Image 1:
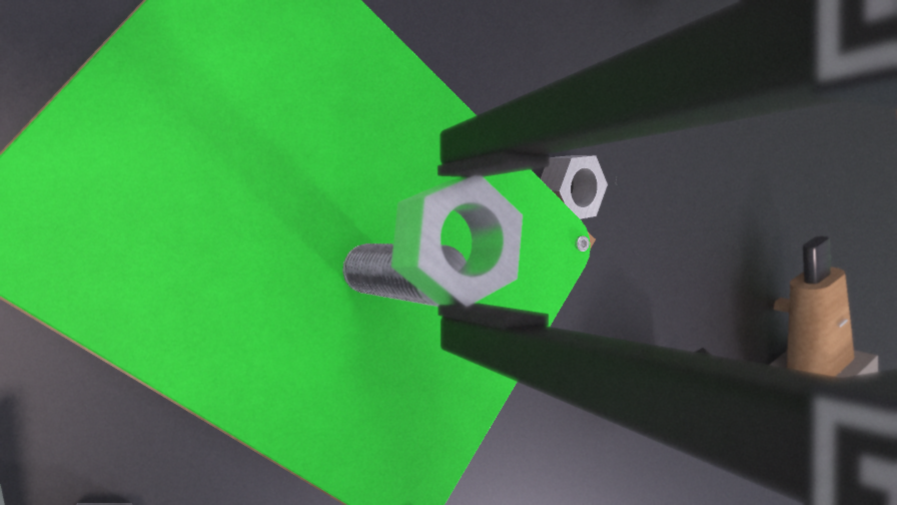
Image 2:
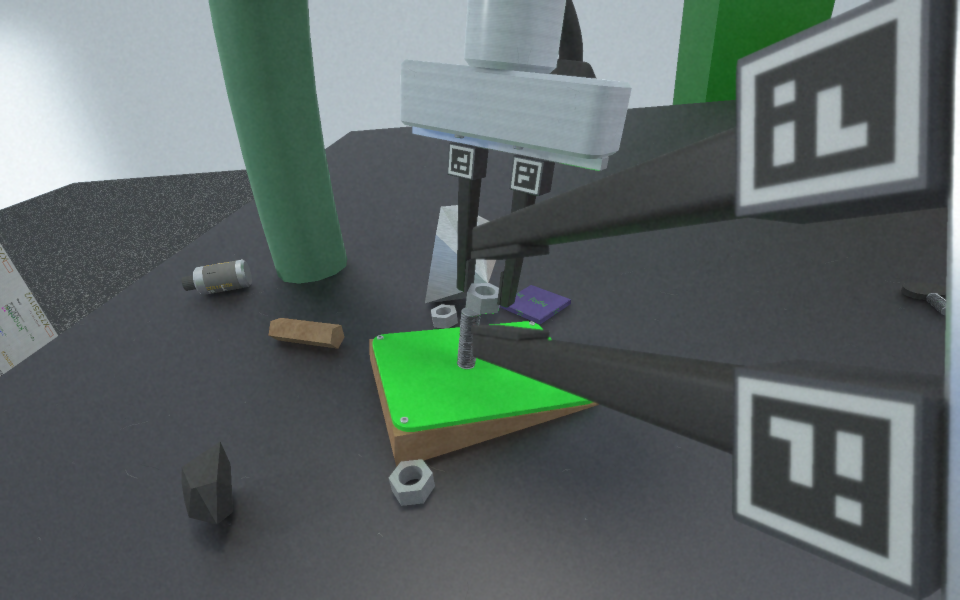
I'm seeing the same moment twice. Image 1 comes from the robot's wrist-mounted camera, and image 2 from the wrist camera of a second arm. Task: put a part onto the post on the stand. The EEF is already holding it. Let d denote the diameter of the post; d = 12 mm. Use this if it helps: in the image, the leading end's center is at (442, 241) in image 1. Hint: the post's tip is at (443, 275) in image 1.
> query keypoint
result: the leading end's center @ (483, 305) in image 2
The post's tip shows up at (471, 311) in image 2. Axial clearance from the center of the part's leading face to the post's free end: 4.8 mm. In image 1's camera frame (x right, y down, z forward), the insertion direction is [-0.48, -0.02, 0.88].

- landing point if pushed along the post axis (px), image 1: (430, 241)
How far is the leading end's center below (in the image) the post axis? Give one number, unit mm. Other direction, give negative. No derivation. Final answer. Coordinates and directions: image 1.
-6.2
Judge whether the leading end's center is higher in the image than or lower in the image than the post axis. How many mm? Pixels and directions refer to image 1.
higher, 6.2 mm
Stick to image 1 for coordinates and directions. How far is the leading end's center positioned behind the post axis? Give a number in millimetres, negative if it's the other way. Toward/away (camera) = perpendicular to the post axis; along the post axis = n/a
-3.2
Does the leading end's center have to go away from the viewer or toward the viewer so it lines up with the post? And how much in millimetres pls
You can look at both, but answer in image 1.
away, 3.2 mm
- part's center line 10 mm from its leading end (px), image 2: (485, 290)
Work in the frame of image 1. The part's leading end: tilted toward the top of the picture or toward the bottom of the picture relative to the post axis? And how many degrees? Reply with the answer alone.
down, 2°
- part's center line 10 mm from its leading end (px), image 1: (472, 239)
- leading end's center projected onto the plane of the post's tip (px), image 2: (482, 312)
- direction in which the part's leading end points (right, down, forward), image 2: [-0.11, 0.87, 0.48]
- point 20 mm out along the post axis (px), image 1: (503, 281)
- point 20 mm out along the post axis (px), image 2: (474, 280)
